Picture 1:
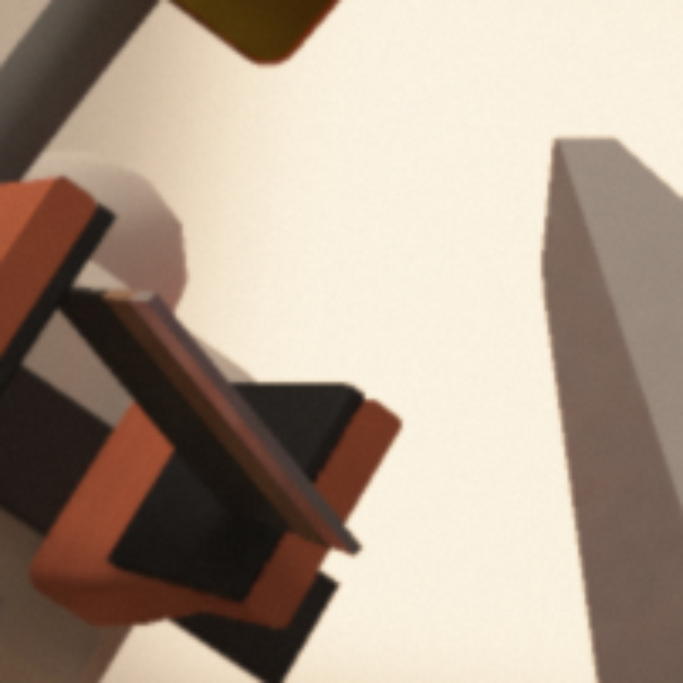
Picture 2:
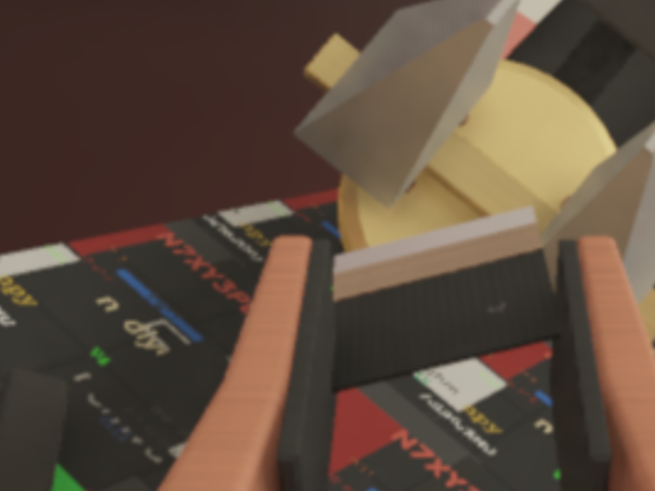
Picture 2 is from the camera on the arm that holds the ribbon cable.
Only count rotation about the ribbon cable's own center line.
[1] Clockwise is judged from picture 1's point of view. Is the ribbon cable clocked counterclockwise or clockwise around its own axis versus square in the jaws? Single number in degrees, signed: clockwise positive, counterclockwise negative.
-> 15
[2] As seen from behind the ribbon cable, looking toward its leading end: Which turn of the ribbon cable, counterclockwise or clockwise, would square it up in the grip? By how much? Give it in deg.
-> clockwise, 15 degrees
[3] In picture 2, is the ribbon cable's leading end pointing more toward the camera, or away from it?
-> away
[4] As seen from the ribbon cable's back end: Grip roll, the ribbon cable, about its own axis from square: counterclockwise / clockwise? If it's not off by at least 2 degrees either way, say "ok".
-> counterclockwise
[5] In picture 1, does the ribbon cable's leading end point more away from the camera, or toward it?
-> toward
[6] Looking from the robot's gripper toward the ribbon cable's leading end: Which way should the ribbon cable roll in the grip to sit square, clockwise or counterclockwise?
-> clockwise
